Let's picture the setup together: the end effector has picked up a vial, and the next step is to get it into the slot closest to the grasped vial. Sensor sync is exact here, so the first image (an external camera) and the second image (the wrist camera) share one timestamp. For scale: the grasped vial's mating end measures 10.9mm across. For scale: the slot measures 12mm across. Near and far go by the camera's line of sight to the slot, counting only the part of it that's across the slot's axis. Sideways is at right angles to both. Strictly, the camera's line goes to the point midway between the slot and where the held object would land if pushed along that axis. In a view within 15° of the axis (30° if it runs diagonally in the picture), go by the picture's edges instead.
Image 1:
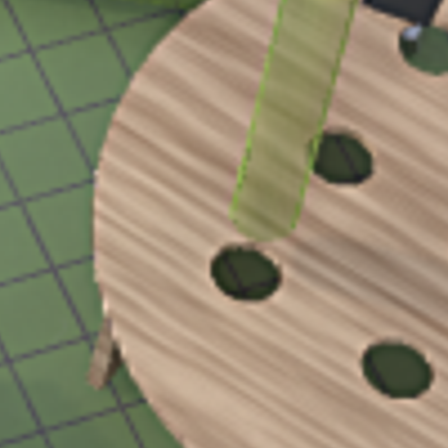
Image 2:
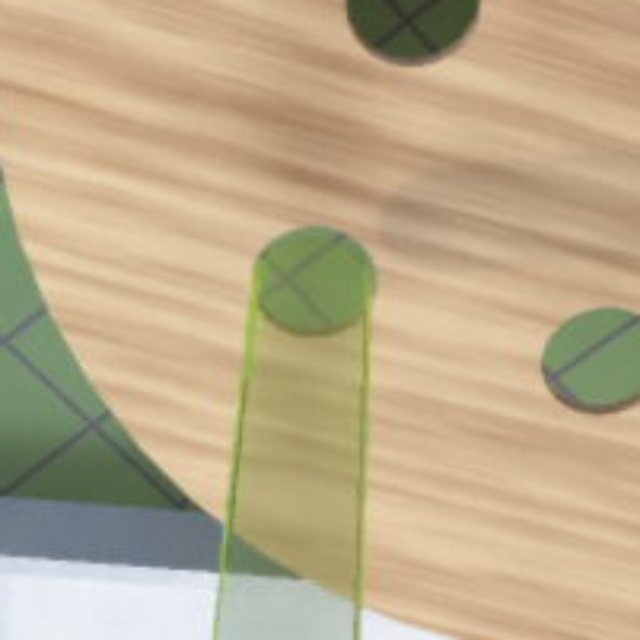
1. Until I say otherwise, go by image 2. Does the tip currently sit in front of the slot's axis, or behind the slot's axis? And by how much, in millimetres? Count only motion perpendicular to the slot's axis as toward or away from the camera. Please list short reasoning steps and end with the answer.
Image 2: tip at (311, 282), slot at (314, 283)
Image 1: tip at (263, 216), slot at (246, 271)
Let g be the gap along the axis, d the offset away from image 2's camera, and s the offset to the right in image 2
s ≈ -0.2 mm
In image 2 it looks -0.1 mm out along the axis: 0.48 g + 0.88 d = -0.1
In image 1 it looks 9.3 mm out along the axis: 0.57 g - 0.82 d + 0.01 s = 9.3
Solving: g = 9.1 mm, d = -5.1 mm
=> in front, 5.1 mm

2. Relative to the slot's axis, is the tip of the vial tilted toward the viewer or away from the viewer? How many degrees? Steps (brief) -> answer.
Tip at (311, 282)
30 mm back along its center line: (297, 479)
If it were straight, that would be at (312, 462)
The difference has a component of 17.8 px away from the viewer
At about 10.54 px/mm, that's 17.8 / 10.54 = 1.7 mm
Its tail end leans asin(1.7 / 30) = 3° that way, so its tip points toward the viewer
=> toward, 3 degrees
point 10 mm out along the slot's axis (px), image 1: (258, 237)
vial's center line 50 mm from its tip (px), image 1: (308, 40)
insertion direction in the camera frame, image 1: [-0.04, 0.48, 0.88]
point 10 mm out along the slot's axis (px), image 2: (314, 335)
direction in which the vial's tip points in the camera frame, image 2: [0.06, -0.58, 0.81]
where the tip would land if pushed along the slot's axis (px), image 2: (311, 236)
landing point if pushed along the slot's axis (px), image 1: (253, 247)

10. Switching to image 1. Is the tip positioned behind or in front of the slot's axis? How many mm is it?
behind, 5.0 mm

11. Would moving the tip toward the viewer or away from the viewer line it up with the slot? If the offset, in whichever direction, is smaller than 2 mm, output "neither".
toward

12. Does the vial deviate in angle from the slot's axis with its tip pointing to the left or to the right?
right

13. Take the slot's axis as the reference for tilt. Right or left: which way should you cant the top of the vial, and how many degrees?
Right, 2 degrees
